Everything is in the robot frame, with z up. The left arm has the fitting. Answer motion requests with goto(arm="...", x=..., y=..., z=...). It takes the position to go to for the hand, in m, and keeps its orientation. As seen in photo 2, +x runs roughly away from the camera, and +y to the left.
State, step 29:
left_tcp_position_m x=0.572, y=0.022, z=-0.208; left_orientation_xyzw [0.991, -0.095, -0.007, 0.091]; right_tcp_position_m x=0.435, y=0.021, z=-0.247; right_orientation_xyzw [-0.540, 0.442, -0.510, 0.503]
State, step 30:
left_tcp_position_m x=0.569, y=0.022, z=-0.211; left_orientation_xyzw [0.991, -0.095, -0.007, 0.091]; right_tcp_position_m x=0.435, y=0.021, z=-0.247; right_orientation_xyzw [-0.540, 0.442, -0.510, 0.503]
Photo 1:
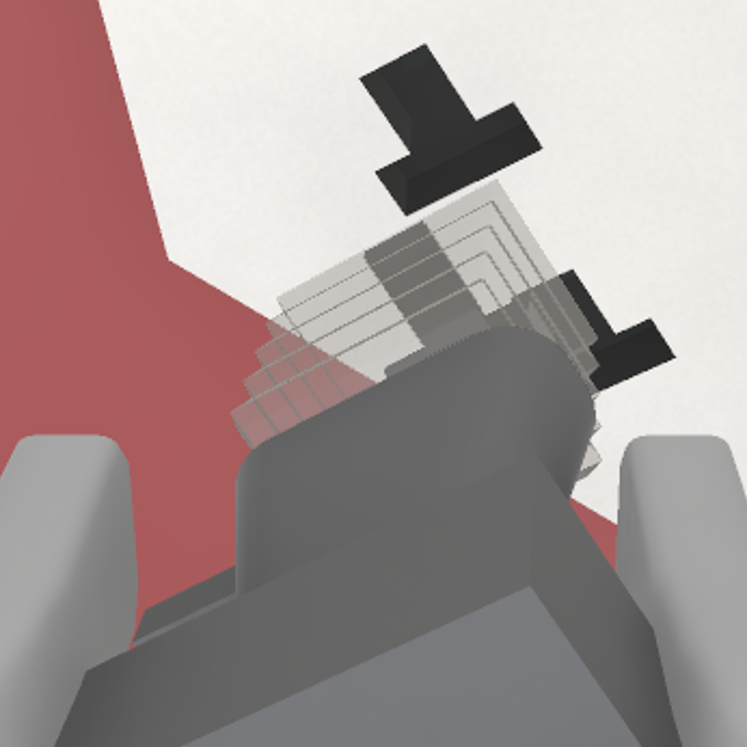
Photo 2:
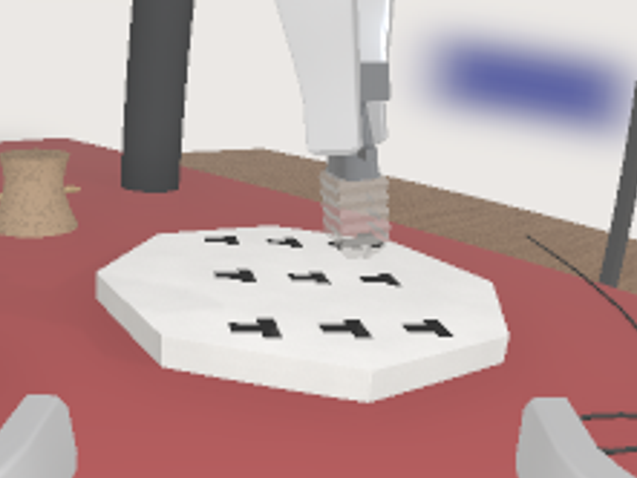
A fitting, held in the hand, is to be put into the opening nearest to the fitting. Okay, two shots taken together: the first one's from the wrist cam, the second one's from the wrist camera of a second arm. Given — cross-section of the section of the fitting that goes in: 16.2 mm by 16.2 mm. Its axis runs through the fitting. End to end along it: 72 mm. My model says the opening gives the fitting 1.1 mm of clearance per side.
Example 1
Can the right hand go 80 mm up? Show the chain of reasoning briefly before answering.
Now at x=0.435, y=0.021, z=-0.247
Move by x=0.000, y=0.000, z=0.080
x: 0.435 + 0.000 = 0.435
y: 0.021 + 0.000 = 0.021
z: -0.247 + 0.080 = -0.167
So: goto(arm="right", x=0.435, y=0.021, z=-0.167)
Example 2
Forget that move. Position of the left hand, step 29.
x=0.572, y=0.022, z=-0.208
